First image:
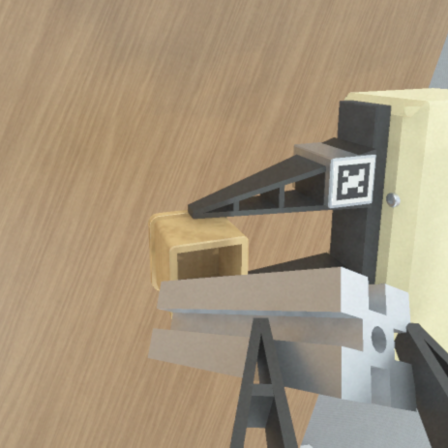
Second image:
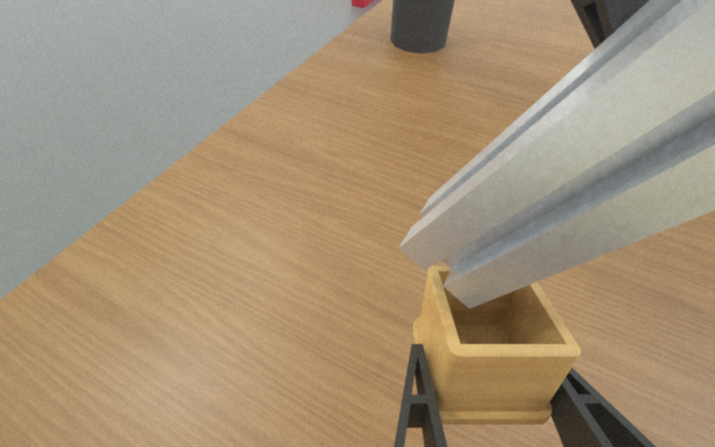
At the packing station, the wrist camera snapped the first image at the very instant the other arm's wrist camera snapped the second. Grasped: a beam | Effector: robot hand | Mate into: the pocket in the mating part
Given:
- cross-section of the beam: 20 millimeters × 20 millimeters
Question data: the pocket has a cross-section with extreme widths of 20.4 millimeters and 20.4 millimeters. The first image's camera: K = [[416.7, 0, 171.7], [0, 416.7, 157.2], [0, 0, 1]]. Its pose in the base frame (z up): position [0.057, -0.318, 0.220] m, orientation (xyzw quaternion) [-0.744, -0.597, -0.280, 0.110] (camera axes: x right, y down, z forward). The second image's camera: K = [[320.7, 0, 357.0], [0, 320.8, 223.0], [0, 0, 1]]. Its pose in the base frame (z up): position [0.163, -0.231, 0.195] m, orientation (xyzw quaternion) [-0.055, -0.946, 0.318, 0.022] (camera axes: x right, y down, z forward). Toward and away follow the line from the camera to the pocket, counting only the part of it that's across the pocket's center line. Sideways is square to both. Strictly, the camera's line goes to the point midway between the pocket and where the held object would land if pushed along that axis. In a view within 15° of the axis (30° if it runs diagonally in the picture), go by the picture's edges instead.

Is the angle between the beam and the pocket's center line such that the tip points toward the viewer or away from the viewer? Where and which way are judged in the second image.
Away
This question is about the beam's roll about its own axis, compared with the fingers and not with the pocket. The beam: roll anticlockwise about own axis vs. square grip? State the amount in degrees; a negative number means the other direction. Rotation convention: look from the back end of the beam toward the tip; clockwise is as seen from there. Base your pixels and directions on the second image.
-9
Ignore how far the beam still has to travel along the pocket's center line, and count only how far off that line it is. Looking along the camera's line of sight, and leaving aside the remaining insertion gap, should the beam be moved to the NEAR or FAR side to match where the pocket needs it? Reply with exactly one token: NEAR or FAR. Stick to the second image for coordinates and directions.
NEAR
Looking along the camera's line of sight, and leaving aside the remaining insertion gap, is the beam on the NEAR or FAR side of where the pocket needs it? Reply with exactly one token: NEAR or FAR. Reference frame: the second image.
FAR
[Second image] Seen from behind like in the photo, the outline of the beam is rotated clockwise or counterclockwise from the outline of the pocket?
clockwise
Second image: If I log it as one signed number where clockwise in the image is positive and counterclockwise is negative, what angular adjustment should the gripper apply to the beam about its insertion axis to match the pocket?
-27°
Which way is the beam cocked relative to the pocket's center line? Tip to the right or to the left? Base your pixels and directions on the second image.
Left
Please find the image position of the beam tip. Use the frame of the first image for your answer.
[184, 325]
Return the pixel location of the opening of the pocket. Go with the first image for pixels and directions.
[210, 279]
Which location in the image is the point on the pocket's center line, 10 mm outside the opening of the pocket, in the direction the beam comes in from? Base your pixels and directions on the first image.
[222, 297]
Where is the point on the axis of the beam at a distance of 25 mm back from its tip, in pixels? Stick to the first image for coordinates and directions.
[243, 329]
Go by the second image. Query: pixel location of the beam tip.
[447, 248]
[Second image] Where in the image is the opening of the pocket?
[494, 303]
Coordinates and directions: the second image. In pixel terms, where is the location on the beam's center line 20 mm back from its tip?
[518, 202]
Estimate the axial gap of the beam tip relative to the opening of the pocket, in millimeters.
6.9 mm
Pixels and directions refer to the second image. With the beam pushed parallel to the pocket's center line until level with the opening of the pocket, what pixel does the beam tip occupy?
[443, 270]
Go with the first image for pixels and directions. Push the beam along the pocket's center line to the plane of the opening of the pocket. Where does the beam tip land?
[177, 311]
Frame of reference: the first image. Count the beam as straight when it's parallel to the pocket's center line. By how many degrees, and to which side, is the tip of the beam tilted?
31° to the left
